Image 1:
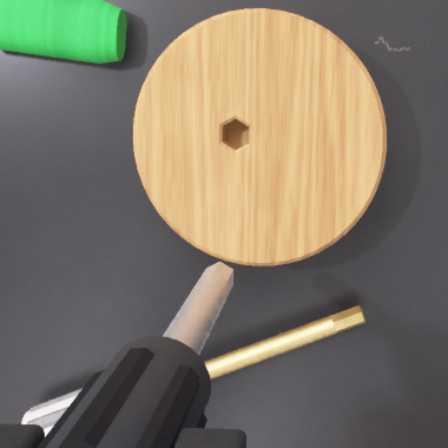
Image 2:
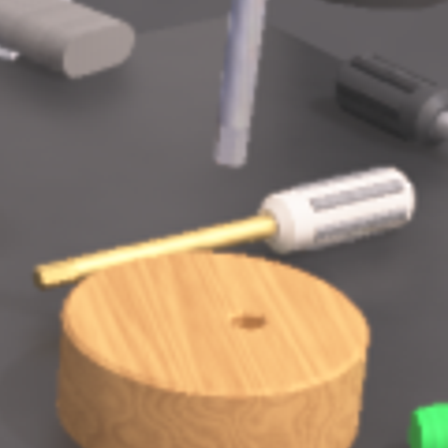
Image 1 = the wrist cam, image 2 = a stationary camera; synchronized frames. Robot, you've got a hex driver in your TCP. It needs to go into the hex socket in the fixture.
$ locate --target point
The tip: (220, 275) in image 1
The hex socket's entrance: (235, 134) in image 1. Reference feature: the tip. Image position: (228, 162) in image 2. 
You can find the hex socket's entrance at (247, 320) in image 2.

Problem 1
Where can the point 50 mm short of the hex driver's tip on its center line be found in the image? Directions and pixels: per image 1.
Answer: (172, 360)
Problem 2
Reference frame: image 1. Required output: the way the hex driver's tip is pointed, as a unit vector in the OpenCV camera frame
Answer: [0.04, -0.31, 0.95]
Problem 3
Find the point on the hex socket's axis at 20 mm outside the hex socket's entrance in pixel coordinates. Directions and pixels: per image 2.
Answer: (254, 242)
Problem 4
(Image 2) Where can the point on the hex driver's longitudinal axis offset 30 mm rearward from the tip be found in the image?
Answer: (243, 43)
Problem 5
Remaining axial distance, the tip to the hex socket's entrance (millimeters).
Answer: 25.1 mm
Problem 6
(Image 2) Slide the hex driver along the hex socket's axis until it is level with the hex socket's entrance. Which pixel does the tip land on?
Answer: (220, 255)
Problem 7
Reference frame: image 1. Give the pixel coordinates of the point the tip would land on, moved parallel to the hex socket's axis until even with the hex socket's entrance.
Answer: (230, 254)
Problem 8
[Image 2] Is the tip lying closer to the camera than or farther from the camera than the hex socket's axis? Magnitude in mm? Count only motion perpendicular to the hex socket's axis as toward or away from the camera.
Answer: farther, 33.5 mm
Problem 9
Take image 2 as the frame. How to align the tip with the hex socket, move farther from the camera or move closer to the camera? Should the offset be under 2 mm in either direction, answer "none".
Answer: closer
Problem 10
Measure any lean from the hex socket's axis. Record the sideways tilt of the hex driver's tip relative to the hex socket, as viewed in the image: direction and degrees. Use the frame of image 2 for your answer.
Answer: Left, 2°
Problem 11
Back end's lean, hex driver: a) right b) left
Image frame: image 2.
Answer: a
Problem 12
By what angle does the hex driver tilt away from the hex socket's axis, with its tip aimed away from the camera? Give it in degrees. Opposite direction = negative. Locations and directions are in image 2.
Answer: -5
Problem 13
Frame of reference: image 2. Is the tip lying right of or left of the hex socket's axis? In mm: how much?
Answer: left, 7.8 mm
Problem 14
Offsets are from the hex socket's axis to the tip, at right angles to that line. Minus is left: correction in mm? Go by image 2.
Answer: 7.8 mm
